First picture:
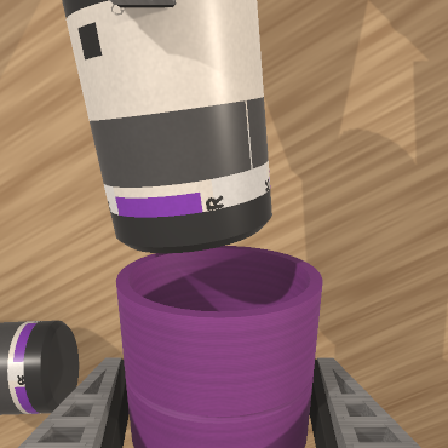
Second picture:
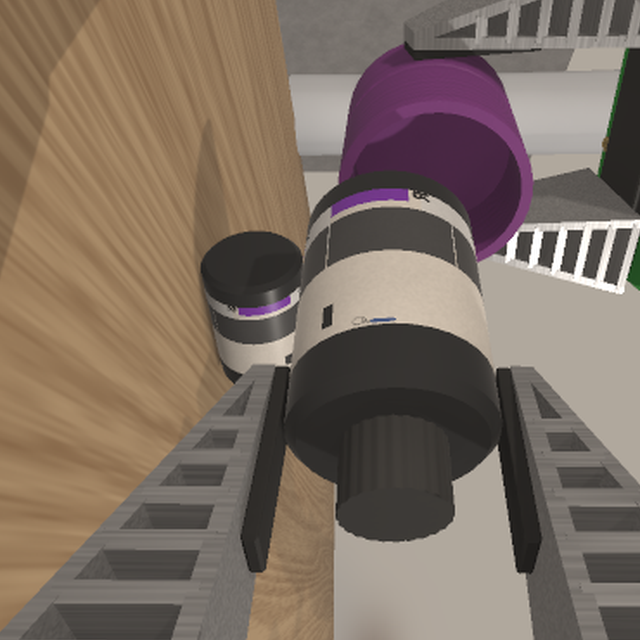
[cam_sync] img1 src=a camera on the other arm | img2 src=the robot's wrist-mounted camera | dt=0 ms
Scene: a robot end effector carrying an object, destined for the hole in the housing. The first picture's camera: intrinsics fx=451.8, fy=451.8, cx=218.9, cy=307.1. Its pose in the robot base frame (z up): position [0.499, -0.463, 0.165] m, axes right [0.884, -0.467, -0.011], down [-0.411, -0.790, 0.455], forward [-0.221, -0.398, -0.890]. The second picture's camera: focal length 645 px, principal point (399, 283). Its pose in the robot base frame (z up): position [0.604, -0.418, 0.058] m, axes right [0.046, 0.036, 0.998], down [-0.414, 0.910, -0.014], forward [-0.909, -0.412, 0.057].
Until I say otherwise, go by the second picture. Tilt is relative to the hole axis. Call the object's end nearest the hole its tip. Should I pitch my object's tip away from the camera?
Yes.

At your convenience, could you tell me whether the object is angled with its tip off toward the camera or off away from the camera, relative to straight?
Toward

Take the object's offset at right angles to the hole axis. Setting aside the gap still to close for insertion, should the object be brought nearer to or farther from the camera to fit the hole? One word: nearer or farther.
nearer
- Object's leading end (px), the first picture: (195, 229)
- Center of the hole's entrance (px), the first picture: (219, 274)
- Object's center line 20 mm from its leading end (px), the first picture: (181, 138)
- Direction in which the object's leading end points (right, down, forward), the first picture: [0.12, 0.90, 0.43]
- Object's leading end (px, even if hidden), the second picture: (389, 232)
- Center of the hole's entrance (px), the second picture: (435, 194)
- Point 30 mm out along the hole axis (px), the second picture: (442, 274)
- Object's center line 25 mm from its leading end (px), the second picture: (391, 315)
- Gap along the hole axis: 7.2 mm
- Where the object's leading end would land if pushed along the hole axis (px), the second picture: (389, 215)
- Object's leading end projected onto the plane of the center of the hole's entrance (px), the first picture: (195, 259)

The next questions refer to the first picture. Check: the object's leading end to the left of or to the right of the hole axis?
Left

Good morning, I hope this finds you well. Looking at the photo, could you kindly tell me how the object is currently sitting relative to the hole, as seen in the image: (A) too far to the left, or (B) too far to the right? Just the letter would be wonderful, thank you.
A
